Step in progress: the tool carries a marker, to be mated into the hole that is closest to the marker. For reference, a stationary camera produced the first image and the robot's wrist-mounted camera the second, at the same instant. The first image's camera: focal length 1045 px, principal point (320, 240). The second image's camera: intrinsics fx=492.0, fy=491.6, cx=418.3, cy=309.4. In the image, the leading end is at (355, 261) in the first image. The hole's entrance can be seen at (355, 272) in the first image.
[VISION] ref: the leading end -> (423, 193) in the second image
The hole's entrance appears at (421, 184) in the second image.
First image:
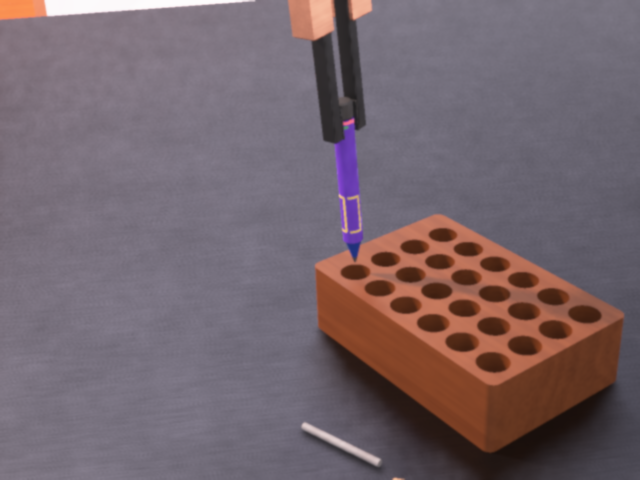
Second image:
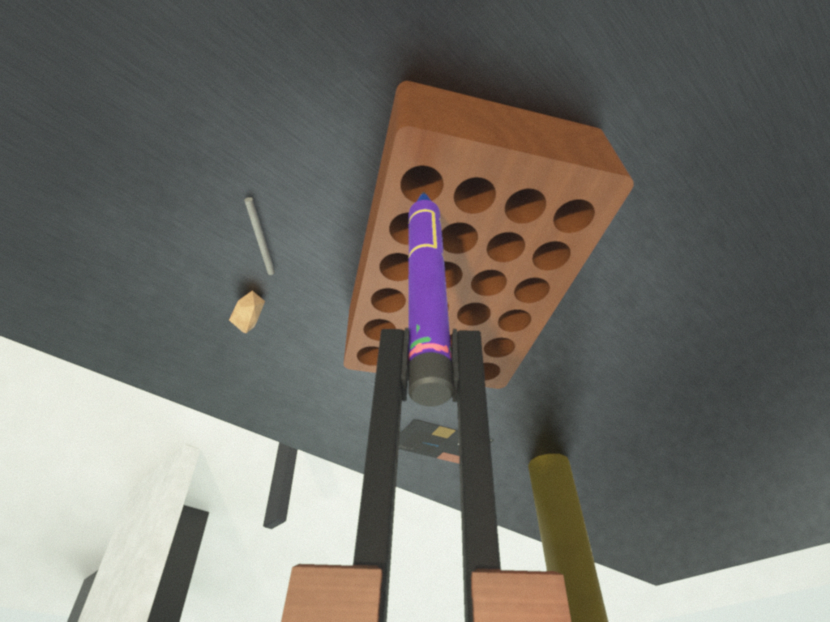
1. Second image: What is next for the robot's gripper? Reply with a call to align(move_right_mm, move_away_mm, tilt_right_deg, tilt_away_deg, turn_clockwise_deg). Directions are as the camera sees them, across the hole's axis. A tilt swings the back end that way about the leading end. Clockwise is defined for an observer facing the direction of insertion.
align(-0.6, 0.4, 1, 3, 0)
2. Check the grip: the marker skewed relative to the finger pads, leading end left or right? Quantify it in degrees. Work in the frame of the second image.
2.4 degrees left
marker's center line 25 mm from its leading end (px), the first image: (352, 226)
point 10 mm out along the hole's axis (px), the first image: (355, 258)
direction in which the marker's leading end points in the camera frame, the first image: [0.09, 0.88, 0.47]
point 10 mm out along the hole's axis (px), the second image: (422, 197)
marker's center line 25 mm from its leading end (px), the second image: (424, 225)
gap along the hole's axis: 7.1 mm
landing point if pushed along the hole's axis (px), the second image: (423, 184)
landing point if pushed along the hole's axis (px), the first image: (355, 271)
